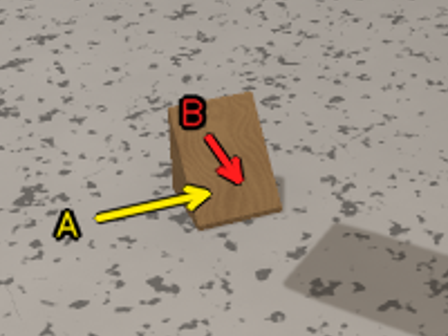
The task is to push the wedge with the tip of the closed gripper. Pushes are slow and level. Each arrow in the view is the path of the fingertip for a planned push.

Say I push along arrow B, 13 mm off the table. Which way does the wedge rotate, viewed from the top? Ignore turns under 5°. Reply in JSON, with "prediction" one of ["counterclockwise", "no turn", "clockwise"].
{"prediction": "clockwise"}
